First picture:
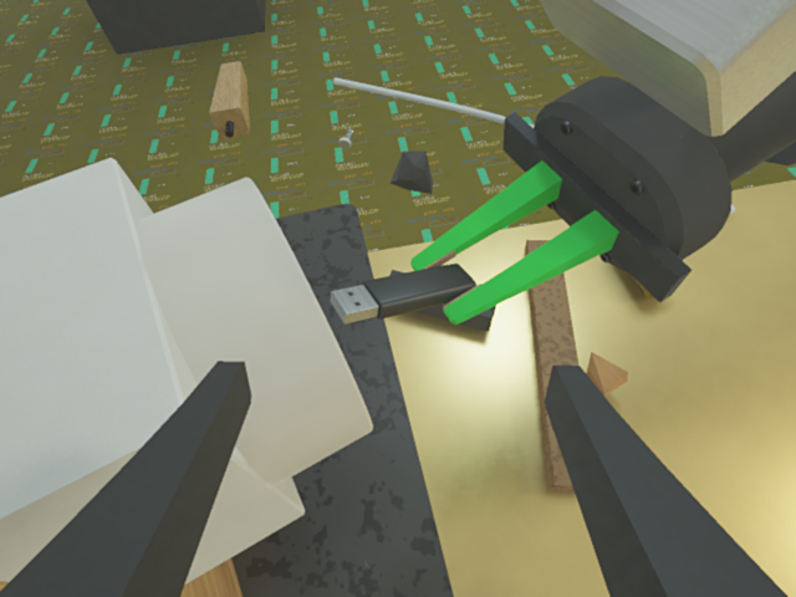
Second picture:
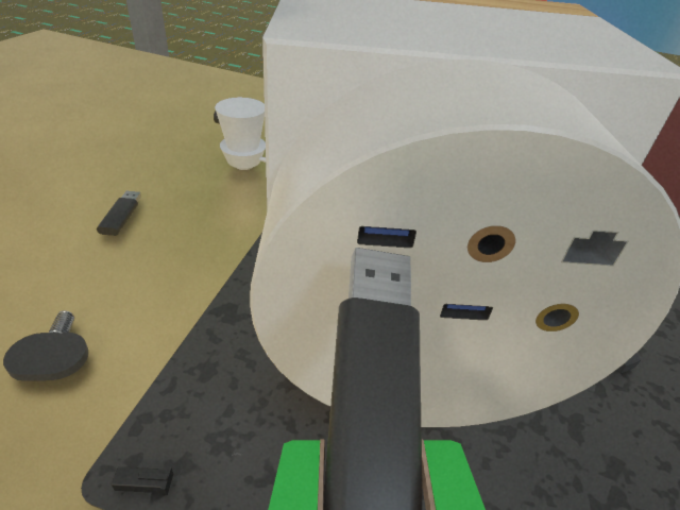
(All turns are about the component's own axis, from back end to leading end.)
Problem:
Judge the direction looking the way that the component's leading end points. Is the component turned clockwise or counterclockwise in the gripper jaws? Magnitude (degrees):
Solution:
11 degrees clockwise
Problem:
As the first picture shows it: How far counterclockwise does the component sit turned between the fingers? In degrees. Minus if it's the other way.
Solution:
11
